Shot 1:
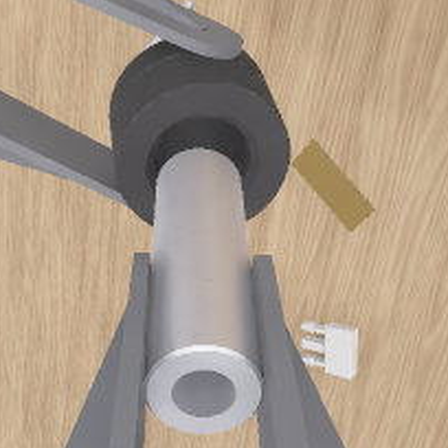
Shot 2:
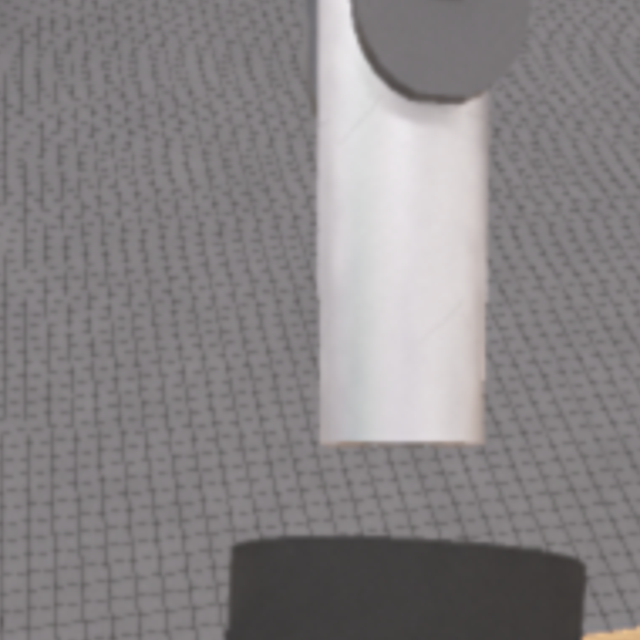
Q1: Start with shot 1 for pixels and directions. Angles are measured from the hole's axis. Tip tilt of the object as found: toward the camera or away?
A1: As found, the tip is tilted 6.6° away from the camera.
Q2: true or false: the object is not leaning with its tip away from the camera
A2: false
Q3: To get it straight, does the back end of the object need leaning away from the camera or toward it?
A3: Away from the camera
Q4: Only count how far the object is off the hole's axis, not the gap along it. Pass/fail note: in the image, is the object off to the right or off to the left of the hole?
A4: Off to the left
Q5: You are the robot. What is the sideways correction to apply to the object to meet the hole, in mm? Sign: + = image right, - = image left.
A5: +2.0 mm
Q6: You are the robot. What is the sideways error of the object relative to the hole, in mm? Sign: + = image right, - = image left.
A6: -2.0 mm
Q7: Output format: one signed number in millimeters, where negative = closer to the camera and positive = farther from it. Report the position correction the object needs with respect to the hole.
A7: 2.7
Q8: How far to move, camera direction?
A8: 2.7 mm away from the camera.
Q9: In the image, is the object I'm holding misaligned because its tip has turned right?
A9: Yes
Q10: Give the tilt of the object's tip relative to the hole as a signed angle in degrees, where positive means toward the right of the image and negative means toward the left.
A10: +5.9°
